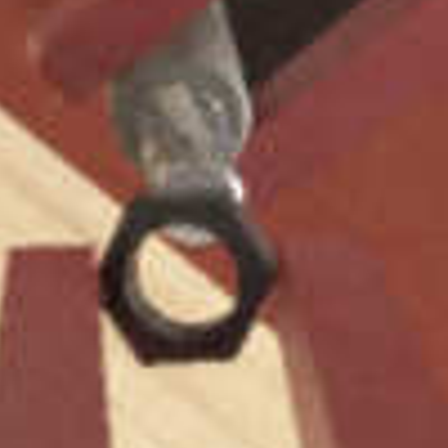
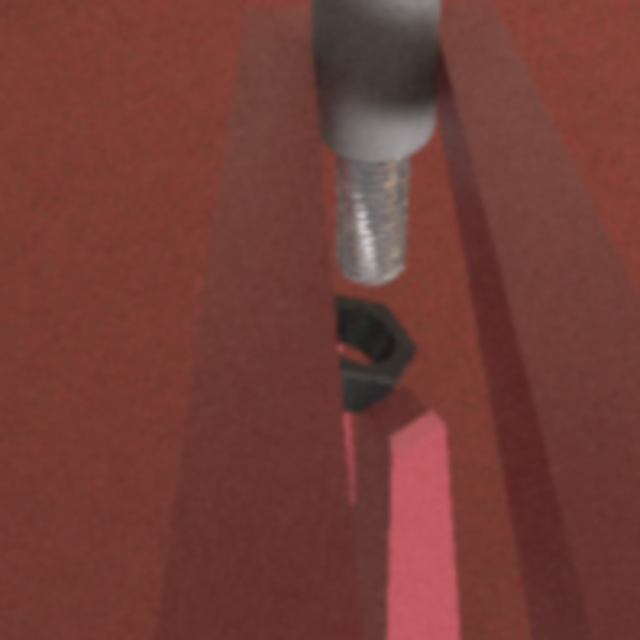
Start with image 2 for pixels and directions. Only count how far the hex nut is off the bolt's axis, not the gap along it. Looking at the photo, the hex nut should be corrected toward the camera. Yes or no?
Yes
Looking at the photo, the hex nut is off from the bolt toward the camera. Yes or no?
No
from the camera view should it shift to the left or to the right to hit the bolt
to the right
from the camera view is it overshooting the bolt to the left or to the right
to the left
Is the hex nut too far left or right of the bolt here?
left
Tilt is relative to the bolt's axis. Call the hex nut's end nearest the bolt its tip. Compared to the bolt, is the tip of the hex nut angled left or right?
Right.
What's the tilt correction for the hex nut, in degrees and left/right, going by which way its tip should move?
19° left
